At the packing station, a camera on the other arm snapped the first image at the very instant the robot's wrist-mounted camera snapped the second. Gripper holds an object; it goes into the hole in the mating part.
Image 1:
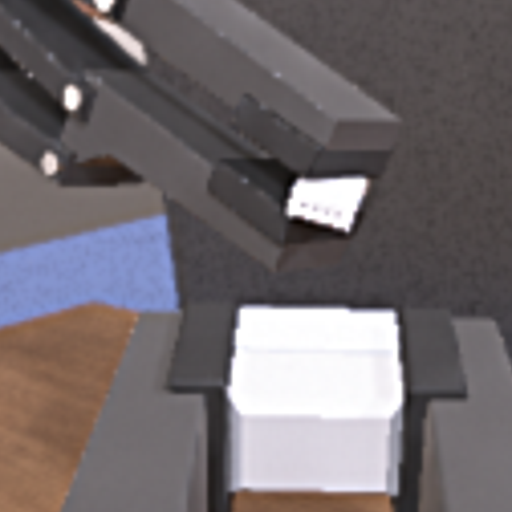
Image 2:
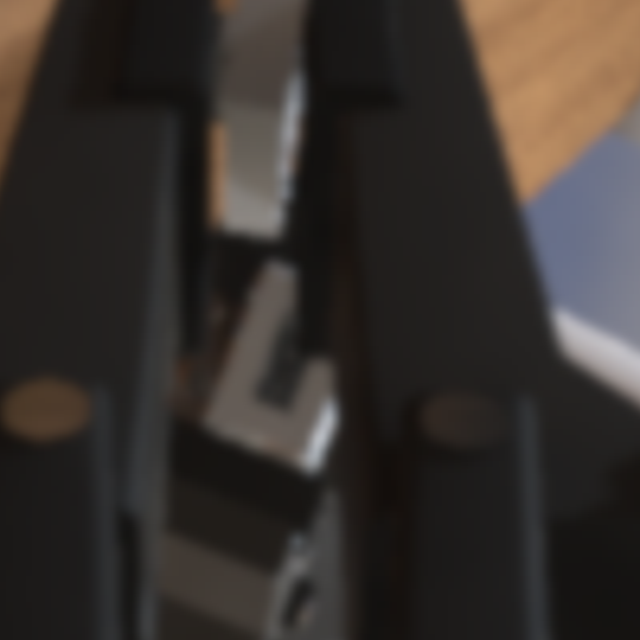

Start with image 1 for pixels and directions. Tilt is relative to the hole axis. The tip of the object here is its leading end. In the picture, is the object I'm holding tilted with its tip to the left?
Yes
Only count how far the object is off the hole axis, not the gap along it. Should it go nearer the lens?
Yes
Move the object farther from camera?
No
